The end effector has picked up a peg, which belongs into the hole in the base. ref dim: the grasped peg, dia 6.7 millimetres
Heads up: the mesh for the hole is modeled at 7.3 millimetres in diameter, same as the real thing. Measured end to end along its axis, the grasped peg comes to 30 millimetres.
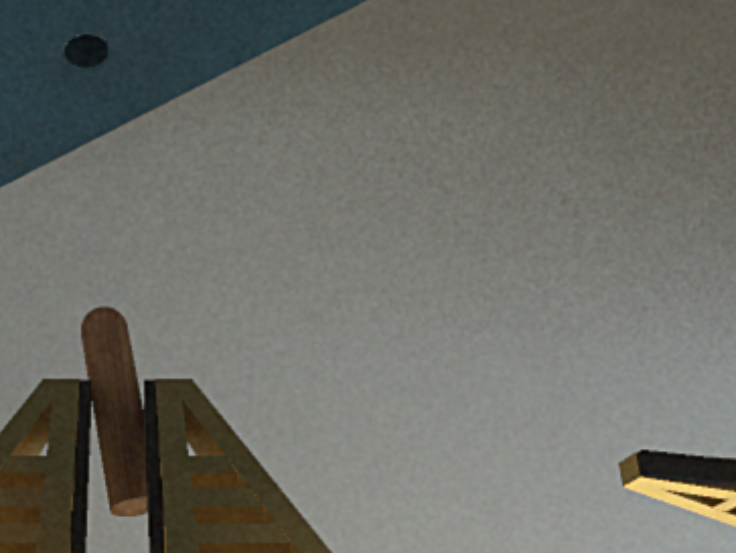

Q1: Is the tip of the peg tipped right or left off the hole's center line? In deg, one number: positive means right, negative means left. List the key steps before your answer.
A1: Tip at (100, 310)
30 mm back along its center line: (135, 506)
If it were straight, that would be at (115, 506)
The difference has a component of 20.5 px right
At about 7.7 px/mm, that's 20.5 / 7.7 = 2.7 mm
Its rear end leans asin(2.7 / 30) = 5° that way, so its tip points left
Answer: -5
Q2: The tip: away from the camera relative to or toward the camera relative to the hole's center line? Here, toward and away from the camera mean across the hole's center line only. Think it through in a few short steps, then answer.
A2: Tip at (100, 310), hole at (86, 54)
Gap along the axis ≈ 47.7 mm
Pushed straight in, it lands at (82, 60)
Its miss has a component of 6.1 px away from the camera
Scale that way ≈ 4.52 px/mm
Offset = 6.1 / 4.52 = 1.3 mm
Answer: away
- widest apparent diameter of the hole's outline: 45 px
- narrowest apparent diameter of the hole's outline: 33 px
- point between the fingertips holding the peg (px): (117, 392)
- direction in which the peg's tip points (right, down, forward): [-0.16, -0.88, 0.44]
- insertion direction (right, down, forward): [-0.07, -0.88, 0.47]
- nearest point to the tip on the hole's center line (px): (105, 305)
